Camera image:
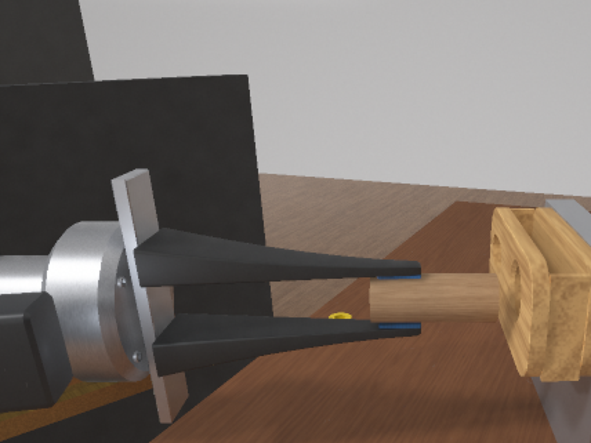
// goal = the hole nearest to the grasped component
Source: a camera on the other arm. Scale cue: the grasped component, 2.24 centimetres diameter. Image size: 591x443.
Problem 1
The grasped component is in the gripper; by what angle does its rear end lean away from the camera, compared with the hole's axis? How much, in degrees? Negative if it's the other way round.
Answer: 0
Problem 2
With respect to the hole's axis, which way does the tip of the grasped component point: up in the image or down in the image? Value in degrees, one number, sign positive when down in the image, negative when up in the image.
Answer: 1
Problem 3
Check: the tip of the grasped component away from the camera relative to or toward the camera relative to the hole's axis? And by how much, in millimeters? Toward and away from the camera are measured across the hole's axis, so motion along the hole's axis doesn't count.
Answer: Hard to tell from this view: probably between 10 mm toward and 5 mm away. A closer look or another angle would help.
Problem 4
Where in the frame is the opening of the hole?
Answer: (515, 291)
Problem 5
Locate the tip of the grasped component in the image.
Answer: (495, 297)
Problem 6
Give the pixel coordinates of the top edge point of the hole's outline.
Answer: (514, 263)
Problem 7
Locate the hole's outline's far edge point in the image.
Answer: (510, 291)
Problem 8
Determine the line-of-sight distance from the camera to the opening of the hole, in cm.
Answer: 28.1 cm
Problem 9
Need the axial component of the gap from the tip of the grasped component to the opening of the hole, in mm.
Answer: 9 mm
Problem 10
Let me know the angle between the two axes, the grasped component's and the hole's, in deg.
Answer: 1 degree
